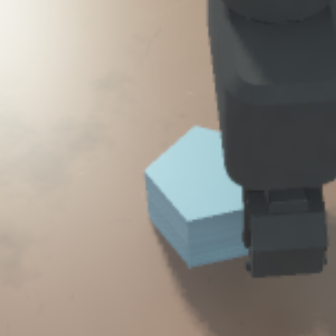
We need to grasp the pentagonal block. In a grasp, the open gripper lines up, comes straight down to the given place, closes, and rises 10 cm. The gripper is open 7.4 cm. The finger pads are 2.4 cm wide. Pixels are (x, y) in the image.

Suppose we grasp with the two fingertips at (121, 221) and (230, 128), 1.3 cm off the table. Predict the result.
It's held firmly, and lifts cleanly.
